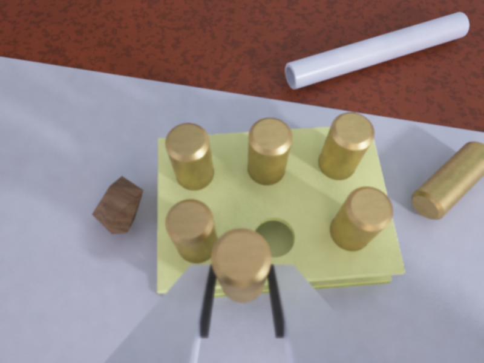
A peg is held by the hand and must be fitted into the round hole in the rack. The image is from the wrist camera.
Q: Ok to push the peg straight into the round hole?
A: Not yet. Shift the peg 13.5 mm to the right and 19.4 mm toward the top of the picture. Then push it straight in.
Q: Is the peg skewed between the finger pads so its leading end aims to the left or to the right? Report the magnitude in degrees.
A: 1 degree right
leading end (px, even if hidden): [242, 280]
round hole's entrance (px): [274, 236]
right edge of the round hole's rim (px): [294, 236]
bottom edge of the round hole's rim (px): [274, 257]
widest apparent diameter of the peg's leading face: 36 px
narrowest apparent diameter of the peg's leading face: 35 px
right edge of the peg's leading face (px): [260, 280]
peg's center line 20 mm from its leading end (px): [242, 271]
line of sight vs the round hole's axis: 17 degrees
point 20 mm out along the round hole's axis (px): [278, 222]
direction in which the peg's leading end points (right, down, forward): [0.01, 0.37, 0.93]
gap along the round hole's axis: 6.4 mm
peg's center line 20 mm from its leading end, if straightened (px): [242, 269]
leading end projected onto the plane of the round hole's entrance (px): [242, 283]
